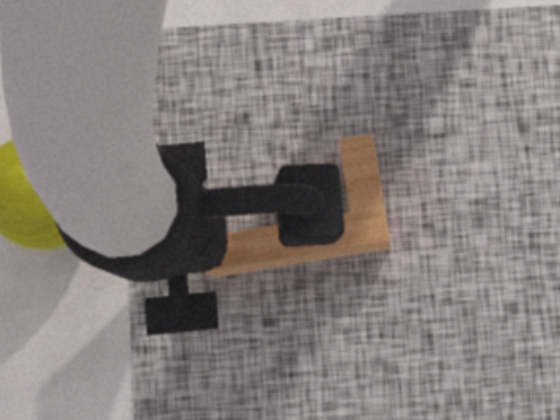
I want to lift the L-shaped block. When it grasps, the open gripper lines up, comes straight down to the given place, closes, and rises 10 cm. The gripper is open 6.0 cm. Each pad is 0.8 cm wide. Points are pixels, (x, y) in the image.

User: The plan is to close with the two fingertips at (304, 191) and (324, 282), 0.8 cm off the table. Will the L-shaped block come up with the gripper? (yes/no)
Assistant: yes
